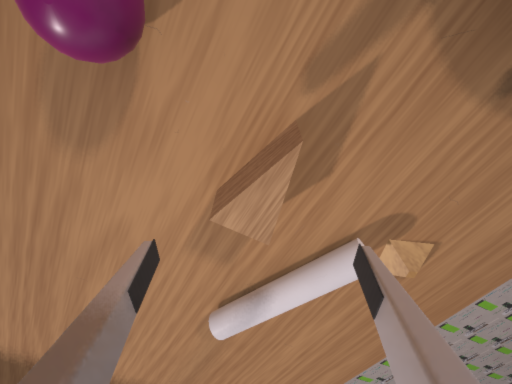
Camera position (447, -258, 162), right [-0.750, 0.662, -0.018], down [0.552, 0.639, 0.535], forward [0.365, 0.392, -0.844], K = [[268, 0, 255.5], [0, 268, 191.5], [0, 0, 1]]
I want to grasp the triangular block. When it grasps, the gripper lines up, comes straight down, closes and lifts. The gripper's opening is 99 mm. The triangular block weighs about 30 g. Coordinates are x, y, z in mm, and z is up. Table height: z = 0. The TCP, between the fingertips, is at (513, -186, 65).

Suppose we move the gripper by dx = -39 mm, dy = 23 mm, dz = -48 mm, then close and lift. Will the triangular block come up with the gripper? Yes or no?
No

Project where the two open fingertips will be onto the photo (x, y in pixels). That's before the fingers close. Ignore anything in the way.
(249, 186) and (405, 190)

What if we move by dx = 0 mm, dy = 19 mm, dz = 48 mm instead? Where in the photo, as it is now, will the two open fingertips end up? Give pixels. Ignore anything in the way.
(157, 367) and (419, 374)

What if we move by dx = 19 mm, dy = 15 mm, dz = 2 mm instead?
(156, 284) and (339, 289)

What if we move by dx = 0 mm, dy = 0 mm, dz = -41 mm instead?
(178, 203) and (336, 206)

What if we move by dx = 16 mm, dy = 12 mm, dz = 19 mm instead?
(144, 308) and (350, 313)

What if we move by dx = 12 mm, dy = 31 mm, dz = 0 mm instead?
(189, 290) and (365, 294)

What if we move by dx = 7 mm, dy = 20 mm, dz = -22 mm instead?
(189, 247) and (352, 251)

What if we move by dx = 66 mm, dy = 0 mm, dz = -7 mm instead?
(95, 292) and (256, 296)

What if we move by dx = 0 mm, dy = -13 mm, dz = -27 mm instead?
(154, 201) and (328, 205)
